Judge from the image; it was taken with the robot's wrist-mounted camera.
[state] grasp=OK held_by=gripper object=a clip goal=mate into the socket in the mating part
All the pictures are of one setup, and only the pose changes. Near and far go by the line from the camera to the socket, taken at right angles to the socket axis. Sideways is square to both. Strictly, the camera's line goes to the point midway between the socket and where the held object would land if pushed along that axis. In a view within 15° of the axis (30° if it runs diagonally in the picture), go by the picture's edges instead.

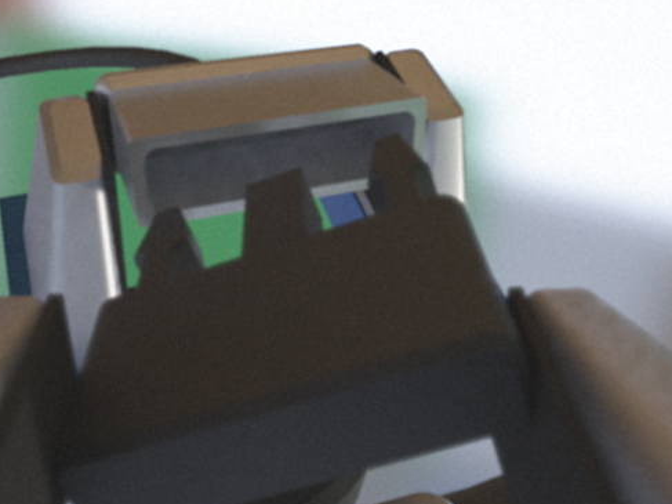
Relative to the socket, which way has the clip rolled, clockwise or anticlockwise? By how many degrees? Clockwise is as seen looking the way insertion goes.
Anticlockwise, 20 degrees
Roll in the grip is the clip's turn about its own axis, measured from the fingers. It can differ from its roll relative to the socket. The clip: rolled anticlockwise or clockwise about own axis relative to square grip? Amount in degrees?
Anticlockwise, 20 degrees
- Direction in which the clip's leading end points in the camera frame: [-0.01, -0.48, 0.88]

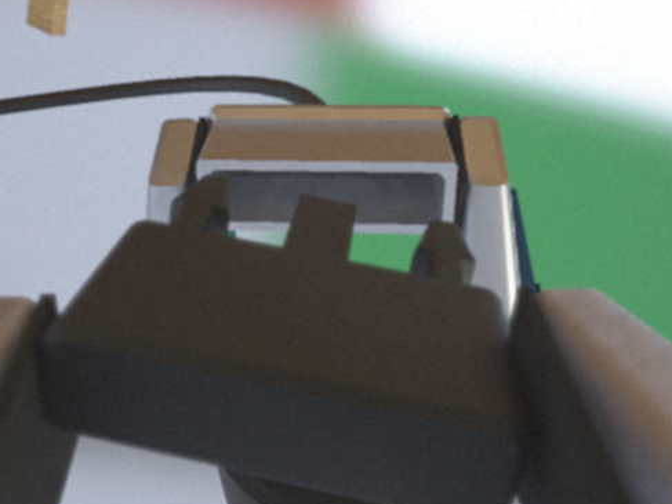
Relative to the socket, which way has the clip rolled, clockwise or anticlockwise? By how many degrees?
Clockwise, 9 degrees
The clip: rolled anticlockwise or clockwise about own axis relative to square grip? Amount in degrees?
Clockwise, 9 degrees
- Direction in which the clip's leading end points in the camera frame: [0.15, -0.36, 0.92]

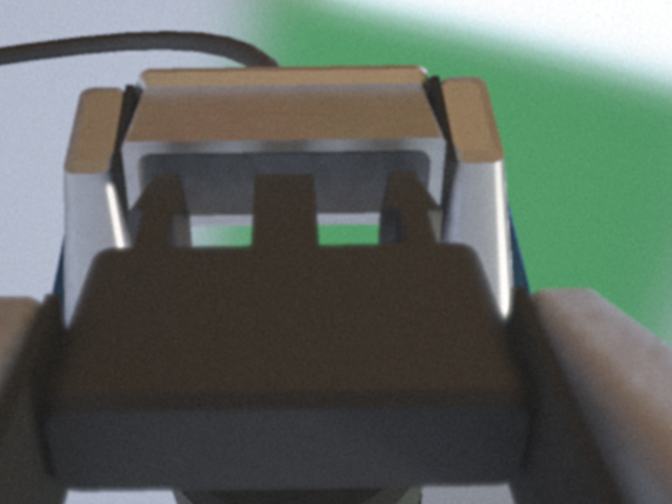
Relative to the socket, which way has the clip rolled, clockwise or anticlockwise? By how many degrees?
0 degrees
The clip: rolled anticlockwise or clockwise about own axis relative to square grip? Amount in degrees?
0 degrees
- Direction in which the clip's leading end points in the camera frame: [-0.01, -0.48, 0.88]

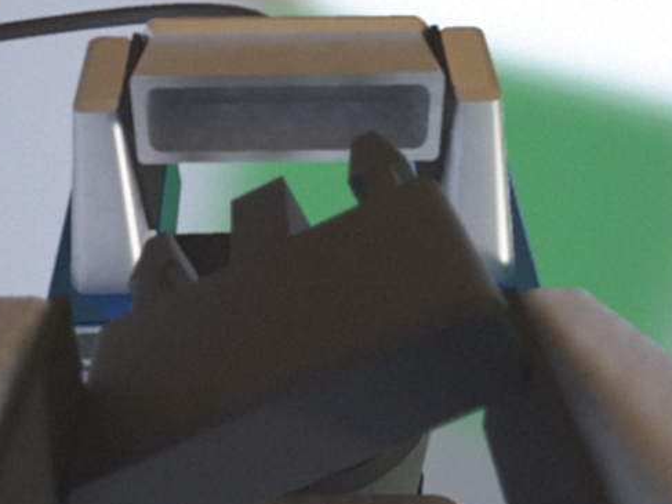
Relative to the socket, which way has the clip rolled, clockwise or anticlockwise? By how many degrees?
Anticlockwise, 26 degrees
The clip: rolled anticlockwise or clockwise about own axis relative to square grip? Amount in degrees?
Anticlockwise, 26 degrees
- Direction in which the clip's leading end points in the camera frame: [-0.06, -0.43, 0.90]

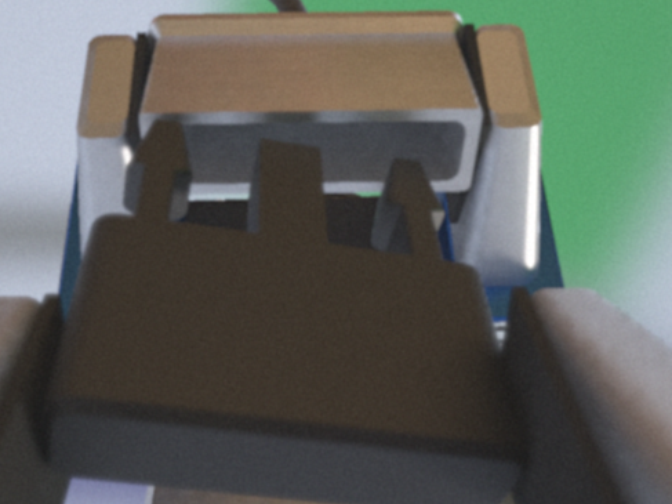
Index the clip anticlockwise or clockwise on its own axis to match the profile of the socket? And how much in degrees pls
Anticlockwise, 12 degrees
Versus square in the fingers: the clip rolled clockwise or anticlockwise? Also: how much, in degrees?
Clockwise, 12 degrees
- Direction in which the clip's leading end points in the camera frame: [-0.01, -0.63, 0.77]

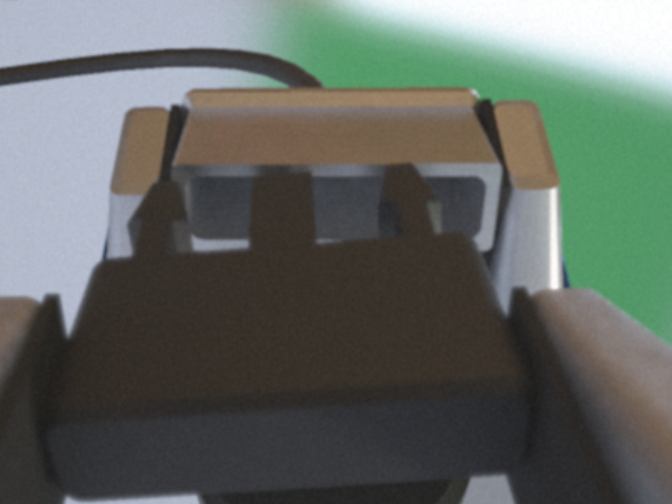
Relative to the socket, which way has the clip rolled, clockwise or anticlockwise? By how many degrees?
Anticlockwise, 4 degrees
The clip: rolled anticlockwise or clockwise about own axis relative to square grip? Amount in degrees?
Anticlockwise, 4 degrees
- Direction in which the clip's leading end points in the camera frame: [-0.01, -0.48, 0.88]

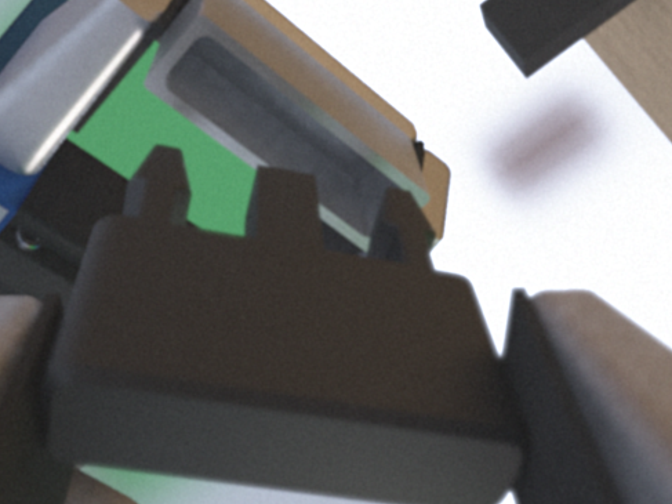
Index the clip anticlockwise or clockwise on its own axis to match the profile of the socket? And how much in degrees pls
Clockwise, 28 degrees
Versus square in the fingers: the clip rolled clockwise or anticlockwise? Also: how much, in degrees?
Clockwise, 13 degrees
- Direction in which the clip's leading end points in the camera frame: [-0.03, -0.51, 0.86]

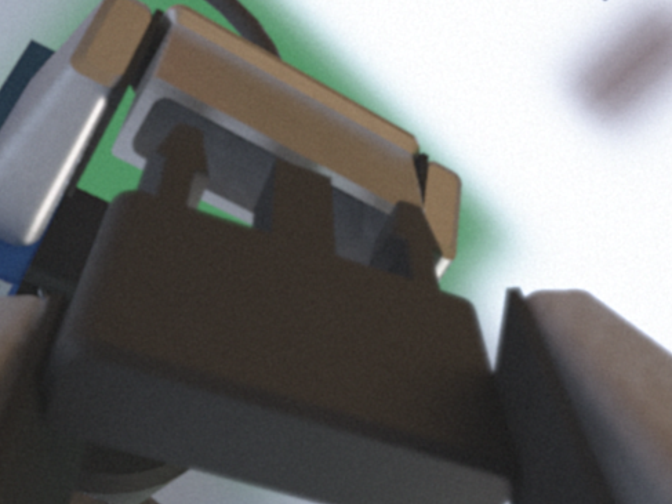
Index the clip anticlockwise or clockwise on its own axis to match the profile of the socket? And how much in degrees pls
Clockwise, 10 degrees
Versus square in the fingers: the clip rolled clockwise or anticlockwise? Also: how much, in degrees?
Clockwise, 22 degrees
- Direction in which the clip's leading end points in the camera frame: [0.02, -0.52, 0.85]
